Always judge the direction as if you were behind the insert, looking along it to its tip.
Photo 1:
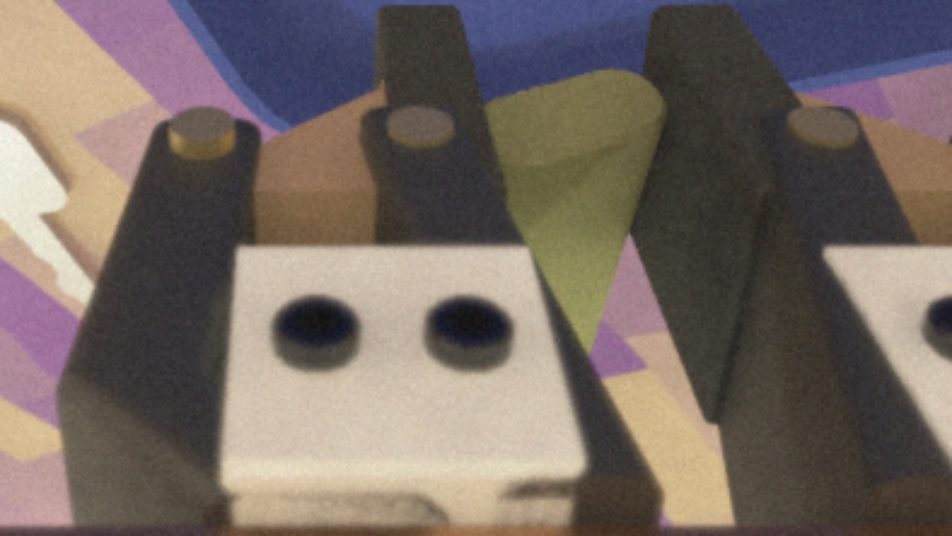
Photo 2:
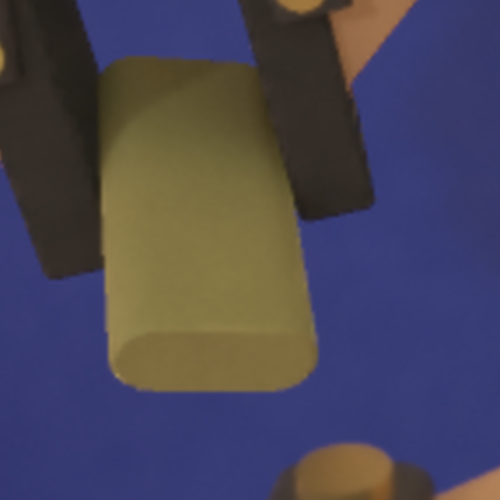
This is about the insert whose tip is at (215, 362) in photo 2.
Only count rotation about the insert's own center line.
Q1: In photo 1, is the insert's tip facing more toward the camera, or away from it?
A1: Away

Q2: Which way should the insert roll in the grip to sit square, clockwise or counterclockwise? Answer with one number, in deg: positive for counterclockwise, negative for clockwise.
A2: -20
